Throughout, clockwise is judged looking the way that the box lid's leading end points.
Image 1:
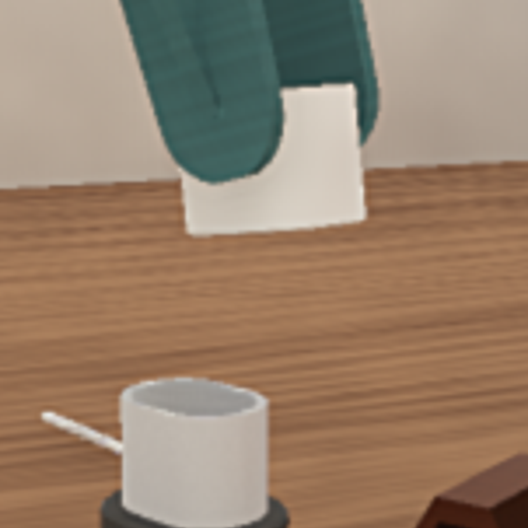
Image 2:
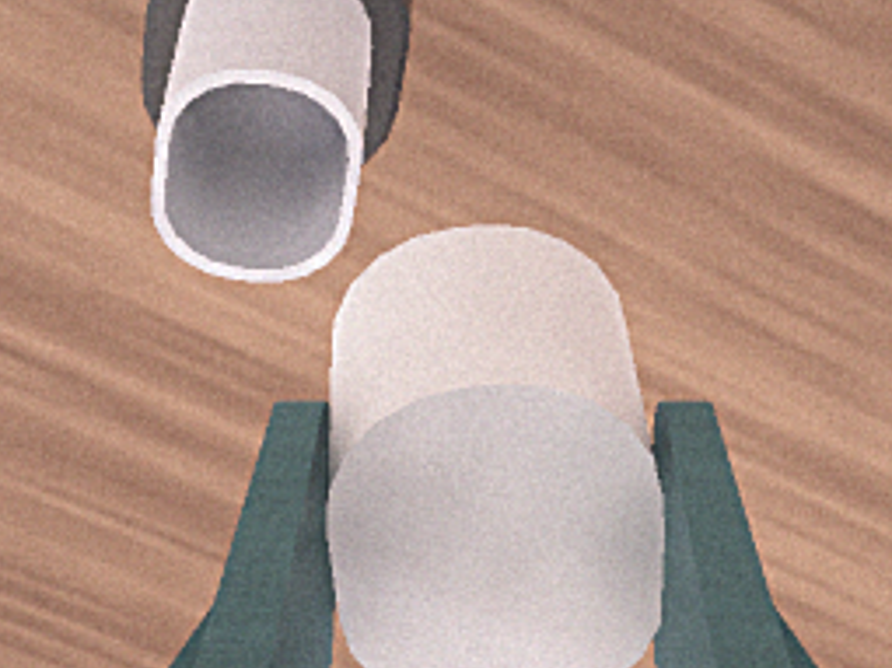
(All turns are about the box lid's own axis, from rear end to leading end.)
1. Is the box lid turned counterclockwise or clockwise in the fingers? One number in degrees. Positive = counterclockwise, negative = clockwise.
4
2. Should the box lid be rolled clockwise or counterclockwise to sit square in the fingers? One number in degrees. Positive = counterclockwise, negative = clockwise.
-4
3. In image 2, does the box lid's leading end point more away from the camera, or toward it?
away
